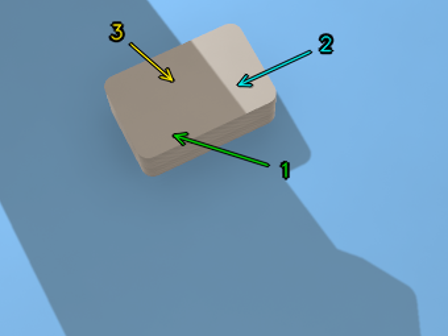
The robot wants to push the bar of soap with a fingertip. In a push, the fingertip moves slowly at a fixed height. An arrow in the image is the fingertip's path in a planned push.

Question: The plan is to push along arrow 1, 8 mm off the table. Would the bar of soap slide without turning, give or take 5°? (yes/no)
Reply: no
